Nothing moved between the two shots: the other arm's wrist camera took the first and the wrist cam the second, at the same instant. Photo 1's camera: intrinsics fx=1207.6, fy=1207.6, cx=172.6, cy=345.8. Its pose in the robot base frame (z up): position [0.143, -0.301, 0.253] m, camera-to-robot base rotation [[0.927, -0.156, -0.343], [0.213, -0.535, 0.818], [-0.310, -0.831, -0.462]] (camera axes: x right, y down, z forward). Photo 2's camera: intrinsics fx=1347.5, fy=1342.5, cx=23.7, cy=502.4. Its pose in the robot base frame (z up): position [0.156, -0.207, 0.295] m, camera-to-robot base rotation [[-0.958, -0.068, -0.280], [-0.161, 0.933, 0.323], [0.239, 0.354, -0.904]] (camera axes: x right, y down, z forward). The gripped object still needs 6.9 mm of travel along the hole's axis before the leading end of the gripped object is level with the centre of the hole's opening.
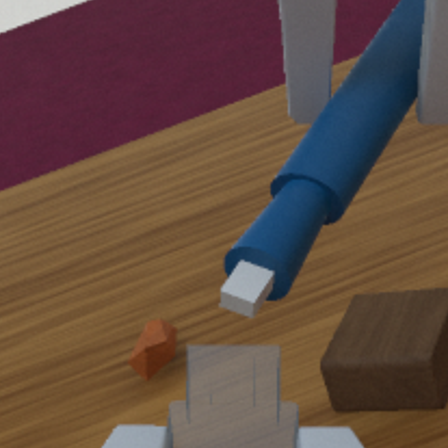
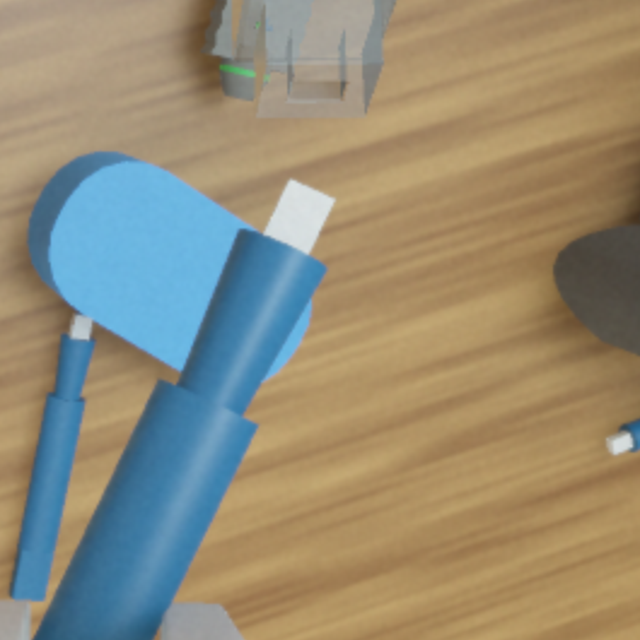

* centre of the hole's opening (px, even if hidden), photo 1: (233, 359)
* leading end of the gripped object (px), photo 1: (236, 304)
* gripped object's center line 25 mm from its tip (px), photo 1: (332, 160)
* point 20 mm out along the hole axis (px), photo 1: (234, 175)
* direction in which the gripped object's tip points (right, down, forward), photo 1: [-0.46, 0.66, -0.60]
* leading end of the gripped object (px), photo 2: (311, 191)
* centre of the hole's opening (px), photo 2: (317, 92)
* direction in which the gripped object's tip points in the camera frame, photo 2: [0.43, -0.90, -0.10]
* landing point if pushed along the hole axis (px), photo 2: (308, 111)
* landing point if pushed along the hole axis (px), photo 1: (236, 370)

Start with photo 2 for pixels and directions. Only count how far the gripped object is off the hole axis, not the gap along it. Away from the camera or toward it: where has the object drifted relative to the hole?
Away from it

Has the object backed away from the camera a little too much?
Yes

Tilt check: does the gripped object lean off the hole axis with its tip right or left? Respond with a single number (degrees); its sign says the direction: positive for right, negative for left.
28

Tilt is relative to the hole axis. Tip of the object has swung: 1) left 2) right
2

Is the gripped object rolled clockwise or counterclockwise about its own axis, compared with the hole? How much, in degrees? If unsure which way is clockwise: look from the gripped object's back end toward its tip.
2° clockwise

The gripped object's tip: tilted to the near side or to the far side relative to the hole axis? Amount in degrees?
16° to the near side

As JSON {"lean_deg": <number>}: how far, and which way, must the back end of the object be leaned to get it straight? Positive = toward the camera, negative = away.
{"lean_deg": 16}

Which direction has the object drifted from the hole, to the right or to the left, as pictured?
It has drifted to the left.

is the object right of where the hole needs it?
no
